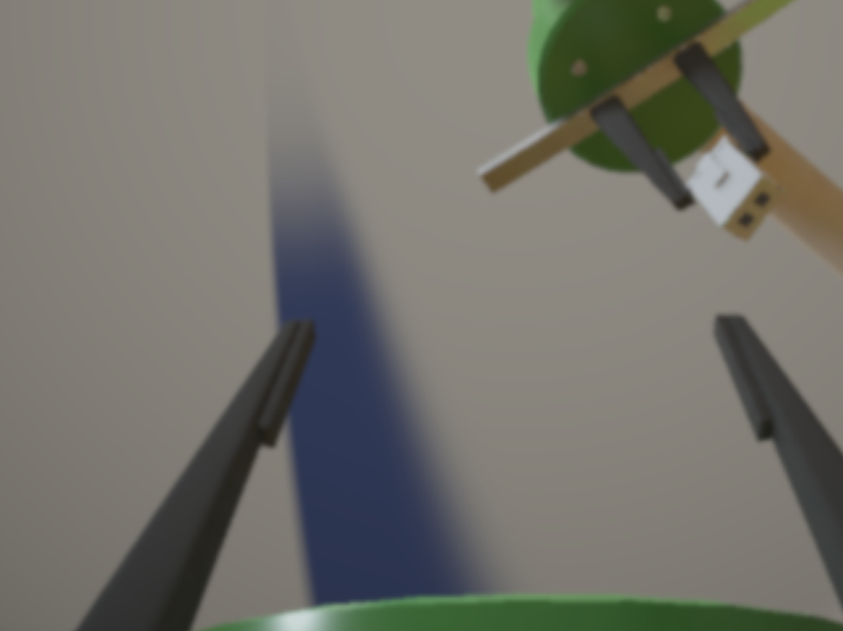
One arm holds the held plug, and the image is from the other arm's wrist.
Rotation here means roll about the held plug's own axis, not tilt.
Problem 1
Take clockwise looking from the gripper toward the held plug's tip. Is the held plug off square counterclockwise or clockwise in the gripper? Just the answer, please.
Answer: Clockwise
